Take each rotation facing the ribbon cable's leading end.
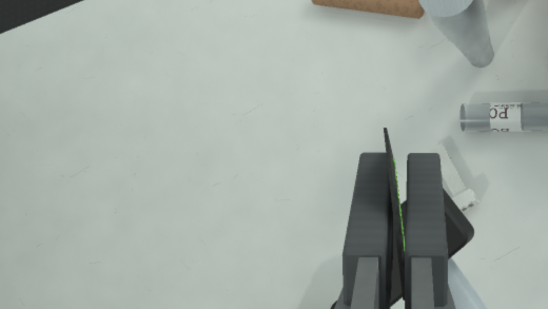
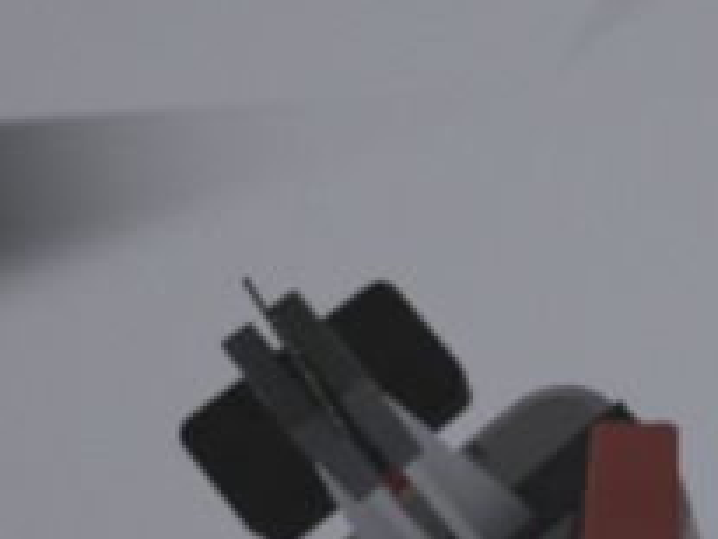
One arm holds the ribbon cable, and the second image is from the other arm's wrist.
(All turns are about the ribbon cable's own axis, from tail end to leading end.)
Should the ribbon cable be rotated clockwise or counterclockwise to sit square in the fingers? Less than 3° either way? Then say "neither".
Counterclockwise

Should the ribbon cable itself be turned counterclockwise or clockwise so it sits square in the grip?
Counterclockwise
